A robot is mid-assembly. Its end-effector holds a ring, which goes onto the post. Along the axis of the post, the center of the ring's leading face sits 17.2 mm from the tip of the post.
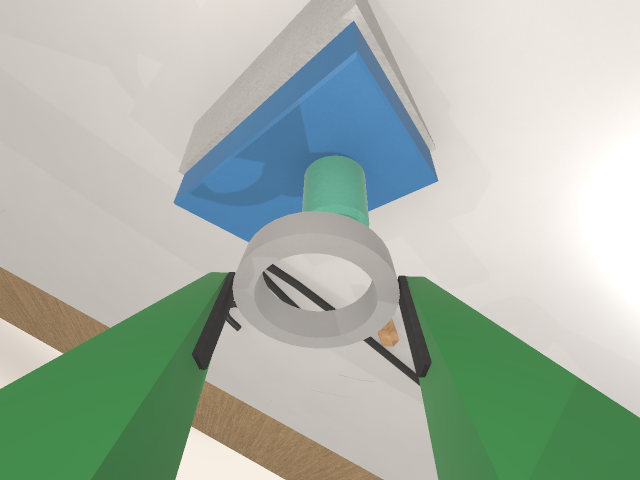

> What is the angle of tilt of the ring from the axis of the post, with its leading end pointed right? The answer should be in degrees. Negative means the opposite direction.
1
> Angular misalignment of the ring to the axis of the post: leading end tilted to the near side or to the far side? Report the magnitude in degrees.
far side, 22°
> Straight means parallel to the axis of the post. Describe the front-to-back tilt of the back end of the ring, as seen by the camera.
Leaning toward the camera
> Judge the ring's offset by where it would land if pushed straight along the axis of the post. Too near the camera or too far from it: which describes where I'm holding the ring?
Too near the camera.
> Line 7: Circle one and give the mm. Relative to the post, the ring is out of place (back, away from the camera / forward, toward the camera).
Forward, toward the camera, 2.9 mm
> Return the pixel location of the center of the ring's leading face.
[317, 275]
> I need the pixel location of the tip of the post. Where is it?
[334, 231]
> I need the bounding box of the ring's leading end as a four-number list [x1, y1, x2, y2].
[243, 210, 392, 321]
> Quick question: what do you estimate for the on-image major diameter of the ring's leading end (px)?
150 px
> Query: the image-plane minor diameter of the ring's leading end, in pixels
110 px
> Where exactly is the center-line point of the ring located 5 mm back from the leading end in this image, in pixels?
[316, 287]
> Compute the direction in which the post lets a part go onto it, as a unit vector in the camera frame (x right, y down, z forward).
[0.02, -0.85, 0.53]
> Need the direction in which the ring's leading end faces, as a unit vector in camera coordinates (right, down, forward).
[0.04, -0.59, 0.81]
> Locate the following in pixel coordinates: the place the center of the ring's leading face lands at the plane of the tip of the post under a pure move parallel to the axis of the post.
[318, 225]
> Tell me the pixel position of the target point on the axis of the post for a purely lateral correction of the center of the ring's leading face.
[335, 279]
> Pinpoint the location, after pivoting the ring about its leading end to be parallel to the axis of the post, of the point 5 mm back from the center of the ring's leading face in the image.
[316, 291]
